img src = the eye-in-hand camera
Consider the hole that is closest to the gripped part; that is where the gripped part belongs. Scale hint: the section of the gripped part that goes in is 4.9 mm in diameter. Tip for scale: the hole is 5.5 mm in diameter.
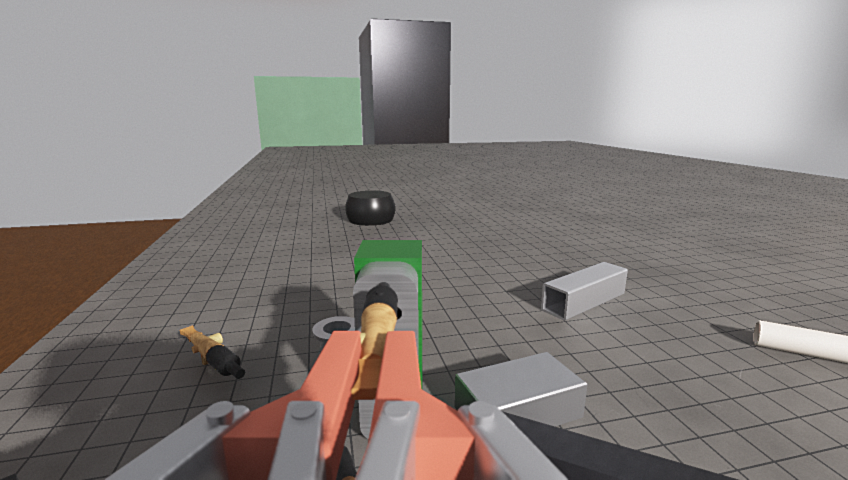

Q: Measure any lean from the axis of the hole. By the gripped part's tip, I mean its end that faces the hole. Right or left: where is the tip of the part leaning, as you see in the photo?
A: left
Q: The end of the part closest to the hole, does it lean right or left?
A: It leans left.
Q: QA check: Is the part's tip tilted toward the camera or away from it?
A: The tip is tilted 1.6° away from the camera.
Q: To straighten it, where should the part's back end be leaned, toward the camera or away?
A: It should be leaned away from the camera.
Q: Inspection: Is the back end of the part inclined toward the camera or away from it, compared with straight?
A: The back end is inclined 1.6° toward the camera.
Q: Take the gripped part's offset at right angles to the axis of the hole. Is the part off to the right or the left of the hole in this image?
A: The left
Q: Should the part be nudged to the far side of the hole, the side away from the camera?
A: Yes
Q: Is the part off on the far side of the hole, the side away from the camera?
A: No
